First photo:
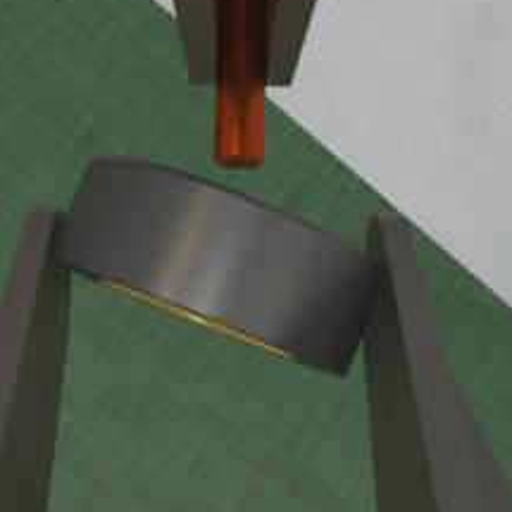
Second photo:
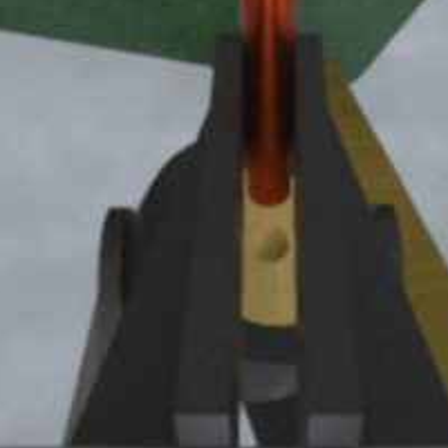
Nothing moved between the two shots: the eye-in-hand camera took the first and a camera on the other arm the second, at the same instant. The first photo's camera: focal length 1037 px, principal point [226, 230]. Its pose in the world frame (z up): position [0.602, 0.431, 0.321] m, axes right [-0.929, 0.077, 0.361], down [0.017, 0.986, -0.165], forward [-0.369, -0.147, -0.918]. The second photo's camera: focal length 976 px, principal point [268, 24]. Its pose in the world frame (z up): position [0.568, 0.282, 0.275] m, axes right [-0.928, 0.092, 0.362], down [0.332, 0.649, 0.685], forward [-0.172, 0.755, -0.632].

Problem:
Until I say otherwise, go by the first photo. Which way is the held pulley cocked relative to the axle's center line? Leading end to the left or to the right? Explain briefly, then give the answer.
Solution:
Leading end at [237, 217]
10 mm back along its center line: [206, 293]
If it were straight, that would be at [236, 299]
The difference has a component of 30.0 px to the left
At about 8.39 px/mm, that's 30.0 / 8.39 = 3.6 mm
Its tail end leans asin(3.6 / 10) = 21° that way, so its leading end points to the right
Answer: Right
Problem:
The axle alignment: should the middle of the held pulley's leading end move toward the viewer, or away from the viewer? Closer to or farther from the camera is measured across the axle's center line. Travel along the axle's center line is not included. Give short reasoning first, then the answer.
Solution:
The first photo: leading end at [237, 217], axle at [239, 164]
The second photo: leading end at [267, 241], axle at [268, 189]
Let g be the gap along the axis, d the offset away from the first photo's camera, and s the offset to the right in the first photo
s ≈ -0.2 mm
In the first photo it looks 6.3 mm out along the axis: 0.97 g + 0.24 d = 6.3
In the second photo it looks 7.4 mm out along the axis: 0.54 g - 0.84 d + 0.01 s = 7.4
Solving: g = 7.5 mm, d = -4.0 mm
Answer: Away
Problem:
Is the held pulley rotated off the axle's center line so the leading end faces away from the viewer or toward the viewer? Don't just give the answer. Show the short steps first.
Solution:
If it were straight, the held pulley would be seen about 79° from end-on
It's seen about 82° from end-on
Its tail end leans 82 - 79 = 3° away from the viewer, so its leading end points toward the viewer
Answer: Toward
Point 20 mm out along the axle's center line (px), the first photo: [237, 323]
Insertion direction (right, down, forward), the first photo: [0.02, -0.98, 0.18]
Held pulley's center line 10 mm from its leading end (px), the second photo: [244, 269]
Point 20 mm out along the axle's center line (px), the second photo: [268, 259]
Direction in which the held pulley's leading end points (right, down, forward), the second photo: [0.36, -0.60, -0.72]
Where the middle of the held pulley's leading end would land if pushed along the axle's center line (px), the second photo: [267, 213]
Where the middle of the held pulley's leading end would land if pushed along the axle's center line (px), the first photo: [238, 156]
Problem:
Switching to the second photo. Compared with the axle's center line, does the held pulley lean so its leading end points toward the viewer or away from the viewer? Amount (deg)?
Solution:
3° toward
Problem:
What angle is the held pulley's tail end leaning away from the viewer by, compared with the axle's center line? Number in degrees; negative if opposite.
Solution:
3
